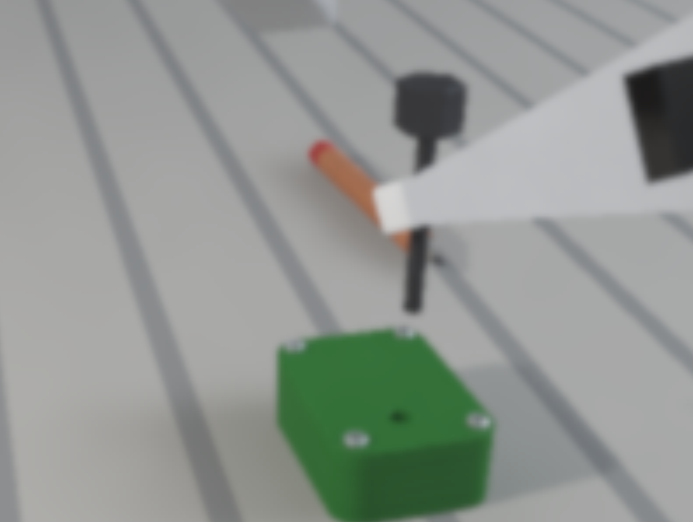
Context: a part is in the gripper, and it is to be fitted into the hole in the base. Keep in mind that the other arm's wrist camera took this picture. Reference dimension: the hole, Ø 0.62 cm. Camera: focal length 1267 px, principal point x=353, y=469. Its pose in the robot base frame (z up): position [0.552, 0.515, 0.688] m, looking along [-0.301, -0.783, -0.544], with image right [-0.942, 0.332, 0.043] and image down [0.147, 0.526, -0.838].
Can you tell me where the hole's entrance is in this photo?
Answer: x=401, y=415

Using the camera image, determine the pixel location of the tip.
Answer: x=412, y=310

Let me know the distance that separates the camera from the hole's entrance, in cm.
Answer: 31.8 cm

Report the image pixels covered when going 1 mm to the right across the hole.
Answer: 4.0

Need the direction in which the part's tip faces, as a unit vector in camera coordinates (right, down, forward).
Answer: [-0.05, 0.84, 0.54]

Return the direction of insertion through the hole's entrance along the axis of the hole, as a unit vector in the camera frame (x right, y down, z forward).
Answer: [-0.04, 0.84, 0.54]

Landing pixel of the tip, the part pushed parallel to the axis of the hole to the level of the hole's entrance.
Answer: x=404, y=414

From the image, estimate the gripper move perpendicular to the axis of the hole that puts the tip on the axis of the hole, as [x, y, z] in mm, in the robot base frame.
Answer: [1.0, 0.3, 0.0]

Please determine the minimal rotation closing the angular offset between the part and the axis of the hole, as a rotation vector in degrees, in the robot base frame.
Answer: [0, 1, 0]

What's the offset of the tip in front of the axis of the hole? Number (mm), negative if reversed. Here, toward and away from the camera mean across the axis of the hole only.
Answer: -1

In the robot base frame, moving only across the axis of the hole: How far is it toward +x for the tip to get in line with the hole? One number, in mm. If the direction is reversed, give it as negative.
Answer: 1

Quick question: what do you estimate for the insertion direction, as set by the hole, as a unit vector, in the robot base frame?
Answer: [0.00, 0.00, -1.00]

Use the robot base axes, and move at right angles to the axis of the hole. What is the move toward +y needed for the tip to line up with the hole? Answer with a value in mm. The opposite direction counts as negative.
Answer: 0
